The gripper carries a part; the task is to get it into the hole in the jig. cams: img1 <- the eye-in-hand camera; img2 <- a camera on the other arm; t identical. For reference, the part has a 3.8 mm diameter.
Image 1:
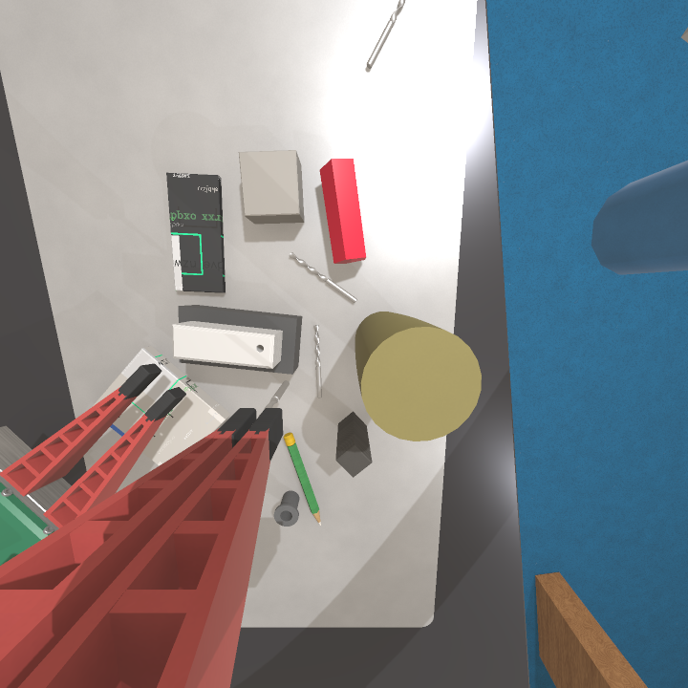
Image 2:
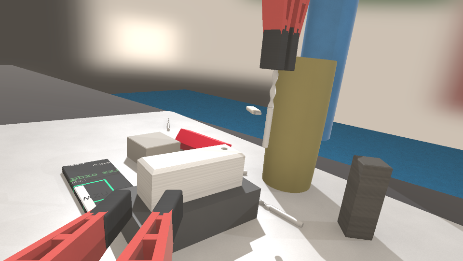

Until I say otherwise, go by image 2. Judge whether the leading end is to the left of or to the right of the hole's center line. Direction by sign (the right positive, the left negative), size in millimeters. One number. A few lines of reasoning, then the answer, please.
Leading end at [264, 147], hole at [224, 148]
Gap along the axis ≈ 4.8 mm
Pushed straight in, it lands at [263, 154]
Its miss has a component of 40.0 px to the right
Scale that way ≈ 1.52 px/mm
Offset = 40.0 / 1.52 = 26.3 mm
So: 26.3

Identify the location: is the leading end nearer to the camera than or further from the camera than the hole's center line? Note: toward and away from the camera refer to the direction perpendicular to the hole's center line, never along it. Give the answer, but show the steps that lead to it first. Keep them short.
Image 2: leading end at [264, 147], hole at [224, 148]
Image 1: leading end at [286, 383], hole at [259, 348]
Let g be the gap along the axis, d the offset away from image 2's camera, and s the offset to the right in image 2
s ≈ 26.3 mm
In image 2 it looks 3.4 mm out along the axis: 0.94 g + 0.34 d - 0.03 s = 3.4
In image 1 it looks -1.3 mm out along the axis: 0.36 g - 0.92 d - 0.15 s = -1.3
Solving: g = 4.8 mm, d = -1.0 mm
So: nearer
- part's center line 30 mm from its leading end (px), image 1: [273, 402]
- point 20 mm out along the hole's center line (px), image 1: [248, 355]
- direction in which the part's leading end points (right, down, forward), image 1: [0.00, -0.19, 0.98]
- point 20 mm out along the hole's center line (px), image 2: [227, 119]
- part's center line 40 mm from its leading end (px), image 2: [273, 85]
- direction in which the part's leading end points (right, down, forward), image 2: [-0.10, 0.96, 0.28]
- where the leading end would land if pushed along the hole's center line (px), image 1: [288, 380]
